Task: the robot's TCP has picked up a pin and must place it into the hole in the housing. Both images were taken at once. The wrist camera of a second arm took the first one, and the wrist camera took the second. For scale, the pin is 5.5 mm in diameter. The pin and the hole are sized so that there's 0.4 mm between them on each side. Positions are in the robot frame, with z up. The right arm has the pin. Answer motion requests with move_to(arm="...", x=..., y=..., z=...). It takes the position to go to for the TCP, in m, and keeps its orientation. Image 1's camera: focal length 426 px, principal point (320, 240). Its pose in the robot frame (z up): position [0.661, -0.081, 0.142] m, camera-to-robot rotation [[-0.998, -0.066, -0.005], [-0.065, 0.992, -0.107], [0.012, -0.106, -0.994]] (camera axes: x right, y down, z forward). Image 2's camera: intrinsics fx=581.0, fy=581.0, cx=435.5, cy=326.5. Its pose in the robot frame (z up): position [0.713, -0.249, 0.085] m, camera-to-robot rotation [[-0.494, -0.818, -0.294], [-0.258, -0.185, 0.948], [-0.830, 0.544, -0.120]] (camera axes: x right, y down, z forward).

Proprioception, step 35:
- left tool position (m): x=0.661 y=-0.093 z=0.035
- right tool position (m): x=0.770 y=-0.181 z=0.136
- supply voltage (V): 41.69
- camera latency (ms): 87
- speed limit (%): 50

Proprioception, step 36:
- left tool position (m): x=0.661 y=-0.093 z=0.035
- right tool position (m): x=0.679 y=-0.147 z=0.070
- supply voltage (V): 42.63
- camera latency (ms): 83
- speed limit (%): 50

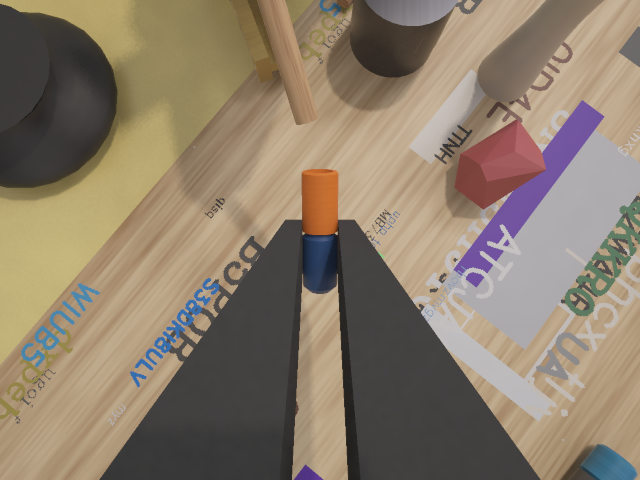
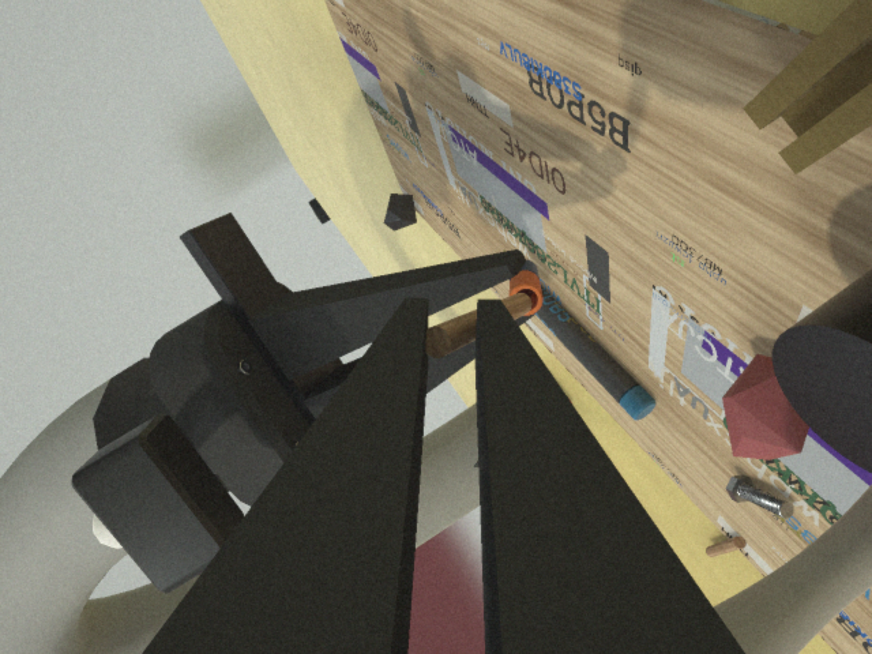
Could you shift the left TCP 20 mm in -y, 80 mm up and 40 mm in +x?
move_to(arm="left", x=0.701, y=-0.113, z=0.115)
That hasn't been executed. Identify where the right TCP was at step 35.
x=0.770 y=-0.181 z=0.136
